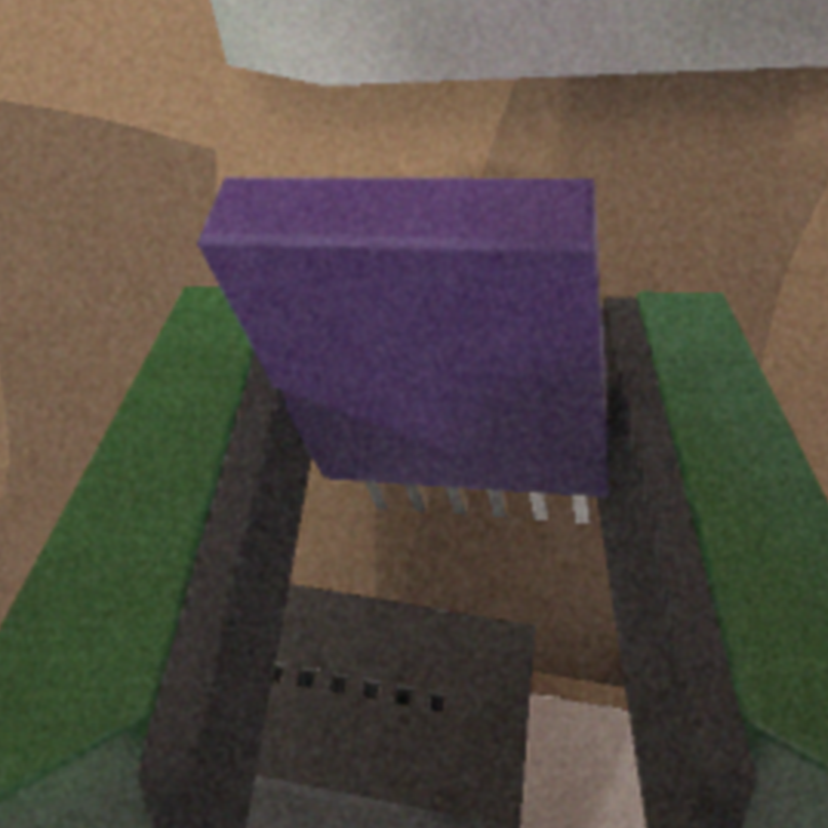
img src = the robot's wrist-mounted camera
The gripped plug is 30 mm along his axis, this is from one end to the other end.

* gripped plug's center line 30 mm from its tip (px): [396, 214]

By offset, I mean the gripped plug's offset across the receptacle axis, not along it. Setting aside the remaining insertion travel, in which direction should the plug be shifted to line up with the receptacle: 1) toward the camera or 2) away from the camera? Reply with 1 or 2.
2

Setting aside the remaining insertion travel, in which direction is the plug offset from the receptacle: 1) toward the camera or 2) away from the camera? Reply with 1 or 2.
1
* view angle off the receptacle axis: 28°
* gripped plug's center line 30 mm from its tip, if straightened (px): [497, 94]
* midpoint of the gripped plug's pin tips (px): [481, 509]

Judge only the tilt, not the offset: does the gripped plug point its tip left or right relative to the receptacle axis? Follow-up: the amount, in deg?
right, 9°
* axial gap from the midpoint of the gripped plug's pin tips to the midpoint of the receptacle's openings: 23.2 mm
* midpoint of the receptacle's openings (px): [354, 686]
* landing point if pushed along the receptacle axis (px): [472, 721]

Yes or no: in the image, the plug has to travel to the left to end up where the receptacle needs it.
Yes

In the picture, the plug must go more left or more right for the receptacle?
More left

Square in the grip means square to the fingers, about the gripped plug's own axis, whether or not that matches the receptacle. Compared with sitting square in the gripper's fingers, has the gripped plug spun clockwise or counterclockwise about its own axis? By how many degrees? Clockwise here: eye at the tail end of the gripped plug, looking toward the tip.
clockwise, 6°

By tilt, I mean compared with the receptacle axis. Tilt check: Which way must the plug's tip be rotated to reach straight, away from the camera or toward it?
The tip must be rotated 15° toward the camera.

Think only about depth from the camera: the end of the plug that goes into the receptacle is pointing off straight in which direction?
Away from the camera
